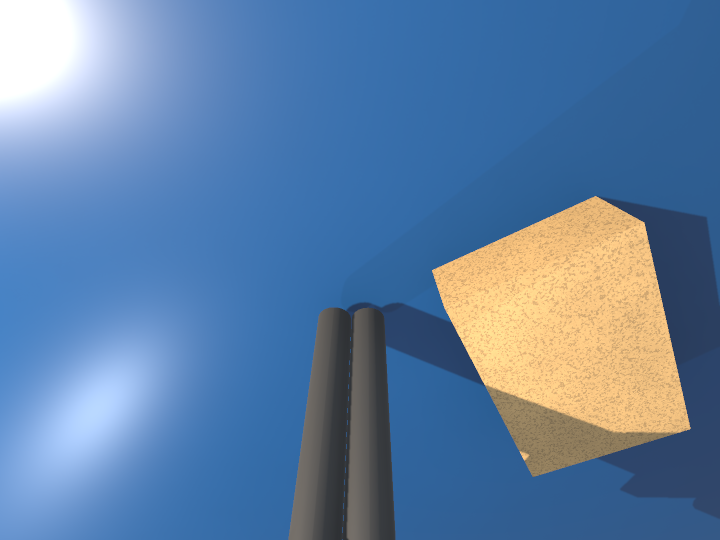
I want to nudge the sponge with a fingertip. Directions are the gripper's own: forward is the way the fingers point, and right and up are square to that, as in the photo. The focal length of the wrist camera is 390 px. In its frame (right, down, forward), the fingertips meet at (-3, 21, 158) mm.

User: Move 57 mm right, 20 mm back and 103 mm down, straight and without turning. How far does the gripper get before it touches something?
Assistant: All the way

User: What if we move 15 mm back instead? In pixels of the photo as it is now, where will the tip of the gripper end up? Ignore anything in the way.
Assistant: (350, 349)

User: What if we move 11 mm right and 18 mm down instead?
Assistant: (377, 350)

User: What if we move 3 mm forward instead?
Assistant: (351, 316)
